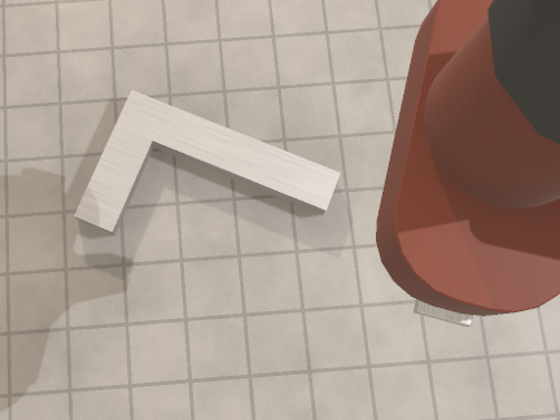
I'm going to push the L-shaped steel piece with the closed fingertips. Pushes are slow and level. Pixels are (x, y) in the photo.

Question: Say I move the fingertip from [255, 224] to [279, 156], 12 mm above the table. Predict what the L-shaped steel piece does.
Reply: It slides, and turns counterclockwise by about 20° (seen from above).
